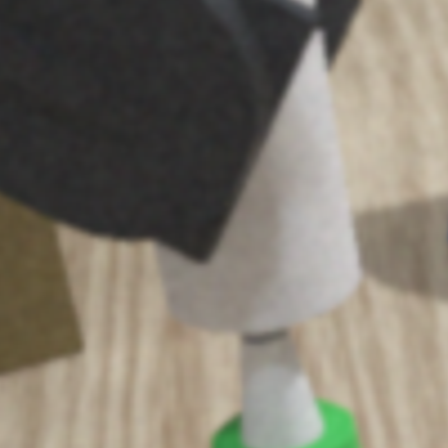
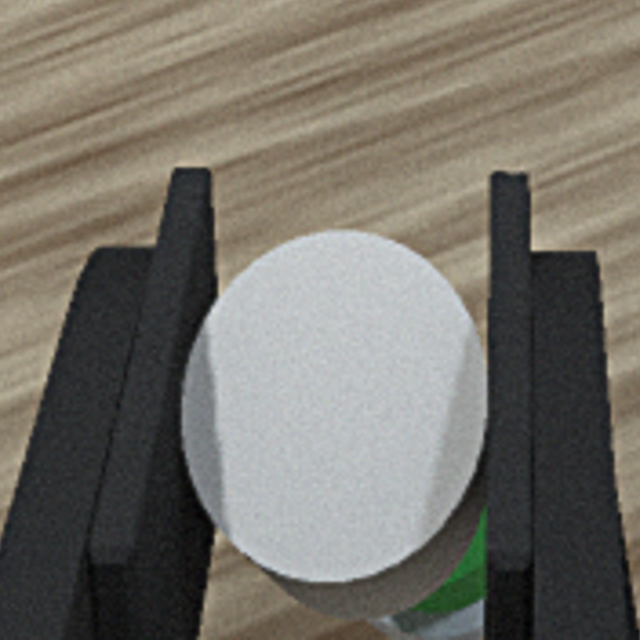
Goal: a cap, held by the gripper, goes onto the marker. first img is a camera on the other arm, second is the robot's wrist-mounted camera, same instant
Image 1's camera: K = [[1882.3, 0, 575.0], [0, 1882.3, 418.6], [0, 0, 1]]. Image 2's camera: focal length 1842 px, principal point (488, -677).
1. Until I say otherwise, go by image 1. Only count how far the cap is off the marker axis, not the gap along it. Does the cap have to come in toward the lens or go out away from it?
in
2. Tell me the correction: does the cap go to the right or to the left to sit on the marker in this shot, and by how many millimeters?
To the left, 0.7 millimeters
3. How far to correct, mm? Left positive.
0.7 mm
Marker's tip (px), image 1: (264, 333)
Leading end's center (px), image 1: (264, 289)
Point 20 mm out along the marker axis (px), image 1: (221, 106)
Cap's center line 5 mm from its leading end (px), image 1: (253, 236)
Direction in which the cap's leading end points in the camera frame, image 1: [0.10, 0.86, 0.51]
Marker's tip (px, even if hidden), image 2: (419, 462)
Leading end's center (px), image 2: (364, 469)
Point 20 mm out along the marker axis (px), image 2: (398, 416)
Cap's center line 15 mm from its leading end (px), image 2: (350, 436)
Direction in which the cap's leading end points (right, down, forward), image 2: [0.00, 0.62, 0.78]
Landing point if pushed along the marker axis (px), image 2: (367, 474)
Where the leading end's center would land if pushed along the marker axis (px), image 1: (269, 314)
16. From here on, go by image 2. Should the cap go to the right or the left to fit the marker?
It should go to the right.
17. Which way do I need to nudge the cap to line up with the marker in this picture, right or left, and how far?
Right, 3.5 mm
